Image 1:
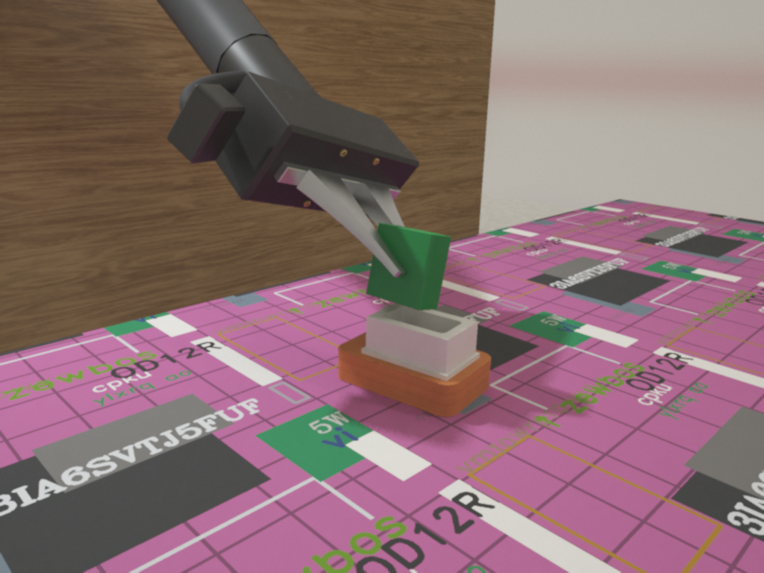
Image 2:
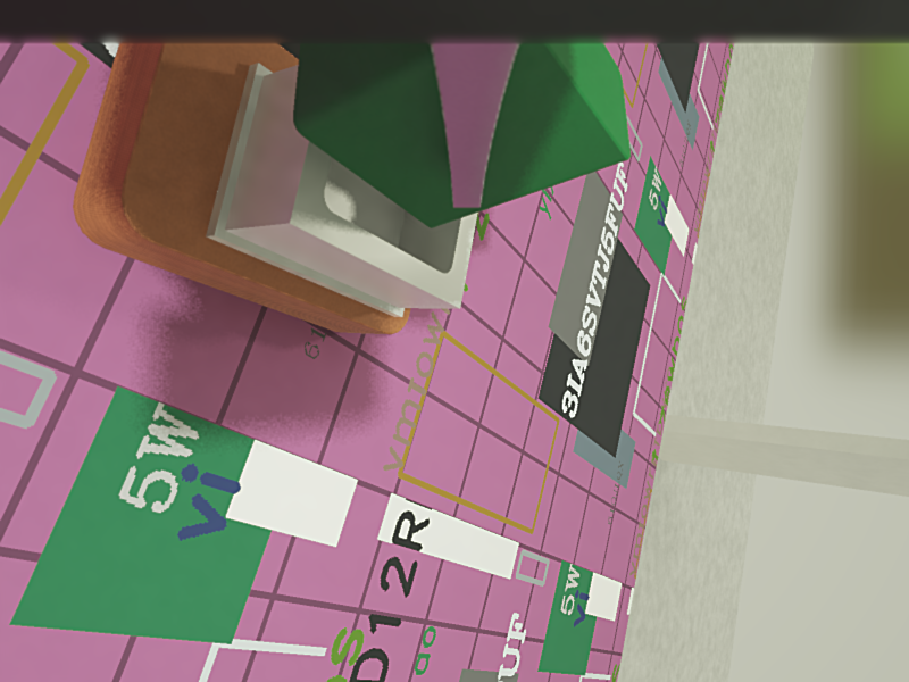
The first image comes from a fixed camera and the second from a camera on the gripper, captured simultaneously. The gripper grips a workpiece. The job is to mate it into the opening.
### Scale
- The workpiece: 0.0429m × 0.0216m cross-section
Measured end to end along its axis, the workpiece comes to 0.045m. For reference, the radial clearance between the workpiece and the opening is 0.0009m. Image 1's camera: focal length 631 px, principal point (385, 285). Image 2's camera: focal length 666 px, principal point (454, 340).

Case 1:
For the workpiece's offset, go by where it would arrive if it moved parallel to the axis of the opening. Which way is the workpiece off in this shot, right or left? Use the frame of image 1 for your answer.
It's off to the left.
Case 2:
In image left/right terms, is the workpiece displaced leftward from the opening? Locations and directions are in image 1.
Yes
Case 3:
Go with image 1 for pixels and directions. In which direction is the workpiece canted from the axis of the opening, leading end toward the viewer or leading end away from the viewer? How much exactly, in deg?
toward, 11°
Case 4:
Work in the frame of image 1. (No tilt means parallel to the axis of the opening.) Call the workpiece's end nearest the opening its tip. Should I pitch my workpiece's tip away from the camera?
Yes.
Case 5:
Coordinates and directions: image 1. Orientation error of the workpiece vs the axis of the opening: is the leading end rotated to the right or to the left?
left
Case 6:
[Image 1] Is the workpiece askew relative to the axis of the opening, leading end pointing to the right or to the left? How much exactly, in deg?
left, 9°
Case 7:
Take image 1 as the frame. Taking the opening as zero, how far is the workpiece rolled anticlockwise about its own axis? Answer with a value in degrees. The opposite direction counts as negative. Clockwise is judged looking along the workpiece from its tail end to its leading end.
-3
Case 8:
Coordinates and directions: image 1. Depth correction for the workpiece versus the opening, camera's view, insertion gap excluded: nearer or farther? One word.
nearer
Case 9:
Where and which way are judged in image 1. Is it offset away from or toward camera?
Away
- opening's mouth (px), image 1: (421, 319)
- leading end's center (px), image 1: (401, 301)
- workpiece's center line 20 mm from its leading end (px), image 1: (407, 270)
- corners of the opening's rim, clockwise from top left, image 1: (380, 316), (402, 305), (463, 322), (443, 334)
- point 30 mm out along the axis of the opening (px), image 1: (423, 271)
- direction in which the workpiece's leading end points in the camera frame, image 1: [-0.18, 0.97, 0.13]
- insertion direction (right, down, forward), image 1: [-0.02, 0.95, 0.32]
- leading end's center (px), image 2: (373, 142)
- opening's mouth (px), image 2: (403, 197)
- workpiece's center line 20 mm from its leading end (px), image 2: (455, 104)
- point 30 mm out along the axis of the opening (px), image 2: (514, 184)
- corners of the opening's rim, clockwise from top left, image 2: (344, 100), (466, 191), (450, 277), (320, 205)
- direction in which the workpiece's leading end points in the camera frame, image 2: [-0.83, 0.20, 0.52]
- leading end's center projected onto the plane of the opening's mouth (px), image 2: (351, 146)
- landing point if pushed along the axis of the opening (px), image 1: (400, 310)
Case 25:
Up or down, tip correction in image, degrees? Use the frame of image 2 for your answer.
Up 11°
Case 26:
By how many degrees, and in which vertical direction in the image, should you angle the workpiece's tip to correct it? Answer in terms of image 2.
11° up
